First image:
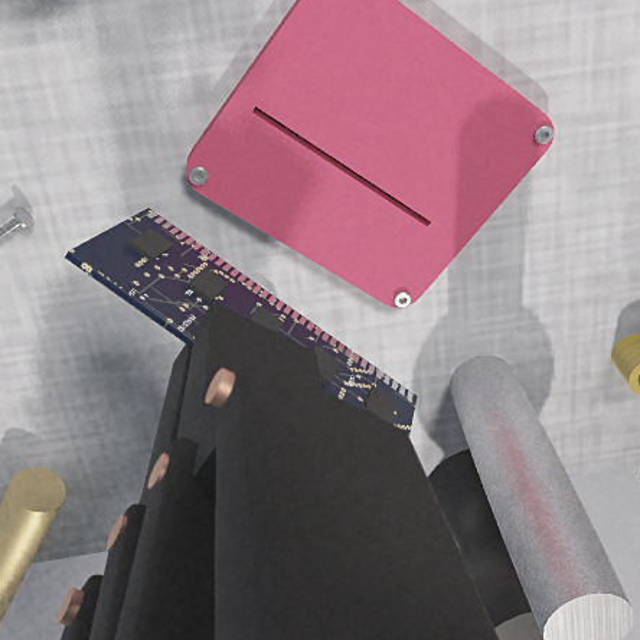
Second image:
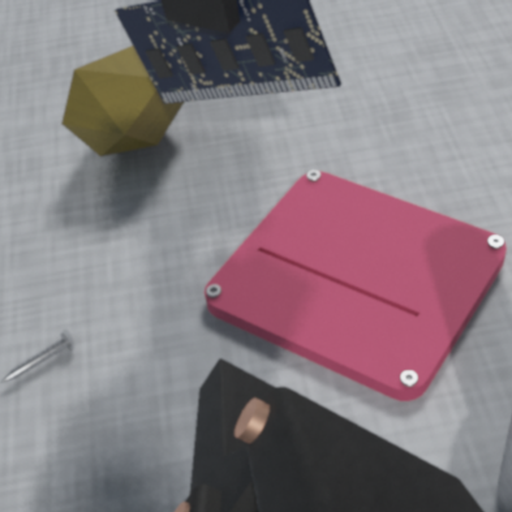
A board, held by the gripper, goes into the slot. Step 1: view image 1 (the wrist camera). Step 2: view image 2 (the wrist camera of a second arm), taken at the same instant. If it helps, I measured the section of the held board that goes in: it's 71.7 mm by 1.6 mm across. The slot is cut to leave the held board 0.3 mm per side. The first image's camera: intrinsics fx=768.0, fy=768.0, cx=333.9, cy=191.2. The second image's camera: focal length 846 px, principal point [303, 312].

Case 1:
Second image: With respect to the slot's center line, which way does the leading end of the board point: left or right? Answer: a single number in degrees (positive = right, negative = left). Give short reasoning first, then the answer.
Leading end at [246, 94]
20 mm back along its center line: [219, 37]
If it were straight, that would be at [238, 38]
The difference has a component of 19.6 px left
At about 3.35 px/mm, that's 19.6 / 3.35 = 5.9 mm
Its tail end leans asin(5.9 / 20) = 17° that way, so its leading end points right
Answer: +17
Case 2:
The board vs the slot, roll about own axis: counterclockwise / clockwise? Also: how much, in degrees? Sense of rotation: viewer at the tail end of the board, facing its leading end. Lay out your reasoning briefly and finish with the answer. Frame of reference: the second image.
Across its leading end, its midline runs from [168, 102] to [337, 86]
Matched to the slot, that would run from [172, 98] to [333, 91]
So it's rolled about 4° counterclockwise
Answer: Counterclockwise, 4°
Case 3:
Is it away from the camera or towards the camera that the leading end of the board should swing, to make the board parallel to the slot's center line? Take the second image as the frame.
Away
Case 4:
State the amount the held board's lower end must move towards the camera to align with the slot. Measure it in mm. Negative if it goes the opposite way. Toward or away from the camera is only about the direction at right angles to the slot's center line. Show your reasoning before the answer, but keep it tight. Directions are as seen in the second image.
The second image: leading end at [246, 94], slot at [335, 280]
The first image: leading end at [280, 303], slot at [345, 169]
Let g be the gap along the axis, d the offset away from the second image's camera, and s the offset to the right in the second image
s ≈ -24.7 mm
In the second image it looks 59.7 mm out along the axis: 0.66 g + 0.75 d + 0.04 s = 59.7
In the first image it looks 23.8 mm out along the axis: 0.4 g - 0.88 d + 0.27 s = 23.8
Solving: g = 86.6 mm, d = 4.7 mm
Answer: +4.7
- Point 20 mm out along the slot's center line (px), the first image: [353, 194]
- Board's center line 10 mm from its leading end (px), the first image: [267, 320]
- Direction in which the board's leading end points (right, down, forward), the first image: [0.19, -0.21, 0.96]
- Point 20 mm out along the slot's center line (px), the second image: [333, 244]
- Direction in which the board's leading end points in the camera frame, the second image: [0.36, 0.71, 0.60]
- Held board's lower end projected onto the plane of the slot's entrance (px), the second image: [271, 277]
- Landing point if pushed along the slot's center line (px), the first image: [269, 158]
